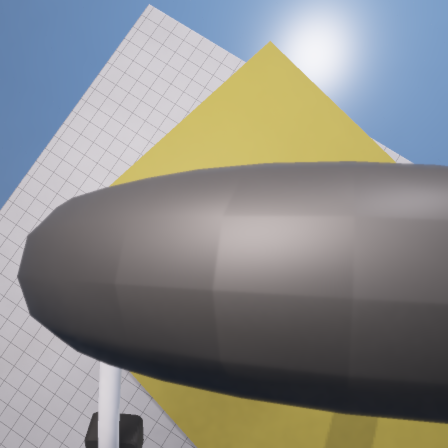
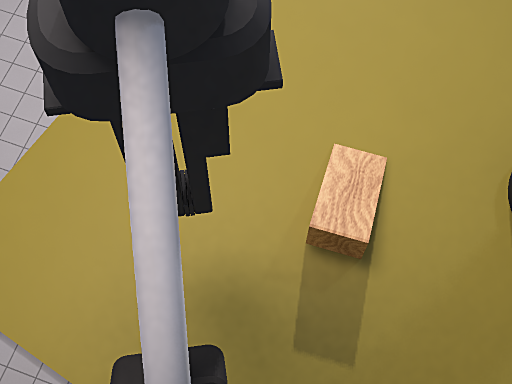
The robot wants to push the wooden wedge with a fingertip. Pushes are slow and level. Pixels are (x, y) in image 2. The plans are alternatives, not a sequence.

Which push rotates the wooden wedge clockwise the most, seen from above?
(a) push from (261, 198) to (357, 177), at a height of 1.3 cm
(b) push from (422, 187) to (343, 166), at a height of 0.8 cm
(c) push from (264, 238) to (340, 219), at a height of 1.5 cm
(a)

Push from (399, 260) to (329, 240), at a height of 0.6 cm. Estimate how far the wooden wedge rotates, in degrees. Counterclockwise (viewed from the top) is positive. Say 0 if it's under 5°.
-44

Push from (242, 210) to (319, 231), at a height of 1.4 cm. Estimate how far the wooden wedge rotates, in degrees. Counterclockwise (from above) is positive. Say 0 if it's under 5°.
23

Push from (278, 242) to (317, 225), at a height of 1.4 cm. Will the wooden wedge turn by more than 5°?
Yes

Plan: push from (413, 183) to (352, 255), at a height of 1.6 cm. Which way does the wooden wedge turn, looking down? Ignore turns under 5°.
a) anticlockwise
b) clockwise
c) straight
b

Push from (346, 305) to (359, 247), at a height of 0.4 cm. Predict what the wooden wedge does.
It slides, and turns counterclockwise by about 15° (seen from above).

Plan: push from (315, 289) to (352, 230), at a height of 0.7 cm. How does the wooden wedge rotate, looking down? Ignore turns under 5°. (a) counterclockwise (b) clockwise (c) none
a
